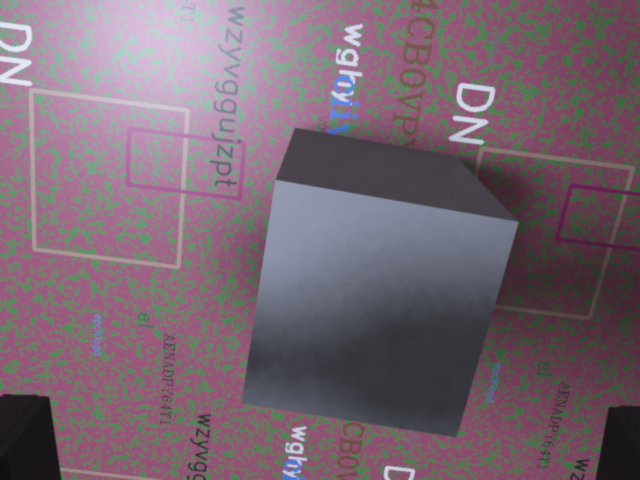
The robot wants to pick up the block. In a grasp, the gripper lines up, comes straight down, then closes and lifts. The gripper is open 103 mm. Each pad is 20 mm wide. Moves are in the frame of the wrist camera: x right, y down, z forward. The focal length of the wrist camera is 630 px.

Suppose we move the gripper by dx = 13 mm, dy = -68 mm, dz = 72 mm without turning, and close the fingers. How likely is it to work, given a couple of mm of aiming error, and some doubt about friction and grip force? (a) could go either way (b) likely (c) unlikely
a

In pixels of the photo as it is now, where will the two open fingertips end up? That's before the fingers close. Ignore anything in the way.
(199, 144) and (537, 148)

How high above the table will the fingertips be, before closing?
43 mm

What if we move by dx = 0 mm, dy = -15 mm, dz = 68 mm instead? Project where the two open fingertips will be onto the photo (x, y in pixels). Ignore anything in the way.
(151, 318) and (497, 324)

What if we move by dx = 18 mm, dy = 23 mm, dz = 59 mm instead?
(207, 457) and (571, 464)
